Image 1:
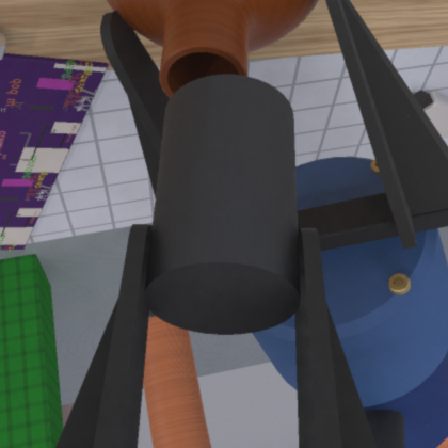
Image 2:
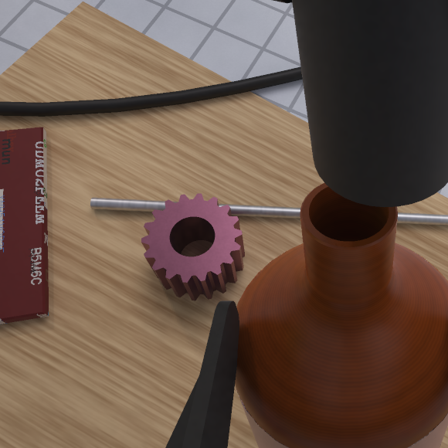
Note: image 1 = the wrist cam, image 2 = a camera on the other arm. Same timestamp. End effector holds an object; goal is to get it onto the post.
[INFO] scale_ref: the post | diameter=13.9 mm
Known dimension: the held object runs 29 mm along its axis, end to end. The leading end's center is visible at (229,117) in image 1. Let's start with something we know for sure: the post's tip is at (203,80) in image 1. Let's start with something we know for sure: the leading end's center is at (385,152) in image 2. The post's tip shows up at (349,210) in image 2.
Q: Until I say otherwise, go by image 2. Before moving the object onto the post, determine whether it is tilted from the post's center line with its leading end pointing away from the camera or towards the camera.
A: away
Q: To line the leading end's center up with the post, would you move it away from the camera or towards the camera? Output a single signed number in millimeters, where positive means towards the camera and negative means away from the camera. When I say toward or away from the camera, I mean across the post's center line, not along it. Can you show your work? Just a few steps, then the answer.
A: Image 2: leading end at (385,152), post at (349,210)
Image 1: leading end at (229,117), post at (203,80)
Let g be the gap along the axis, d the offset away from image 2's camera, and s the offset to the right in image 2
s ≈ 4.7 mm
In image 2 it looks 7.5 mm out along the axis: 0.68 g + 0.74 d - 0.03 s = 7.5
In image 1 it looks 5.1 mm out along the axis: 0.67 g - 0.69 d - 0.27 s = 5.1
Solving: g = 10.3 mm, d = 0.8 mm
Answer: 0.8
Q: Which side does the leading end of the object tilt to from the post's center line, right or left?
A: right
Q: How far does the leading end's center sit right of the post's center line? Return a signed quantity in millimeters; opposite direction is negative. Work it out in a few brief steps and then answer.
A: Leading end at (385,152), post at (349,210)
Gap along the axis ≈ 10.4 mm
Pushed straight on, it lands at (382,207)
Its miss has a component of 33.0 px right
Scale that way ≈ 7.02 px/mm
Offset = 33.0 / 7.02 = 4.7 mm
Answer: 4.7
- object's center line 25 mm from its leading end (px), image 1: (223,271)
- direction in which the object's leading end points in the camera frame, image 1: [0.01, -0.77, 0.64]
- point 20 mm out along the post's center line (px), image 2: (348,91)
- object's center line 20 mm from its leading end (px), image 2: (388,7)
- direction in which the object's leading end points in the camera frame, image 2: [0.01, 0.59, 0.81]
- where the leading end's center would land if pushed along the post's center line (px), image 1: (230,70)
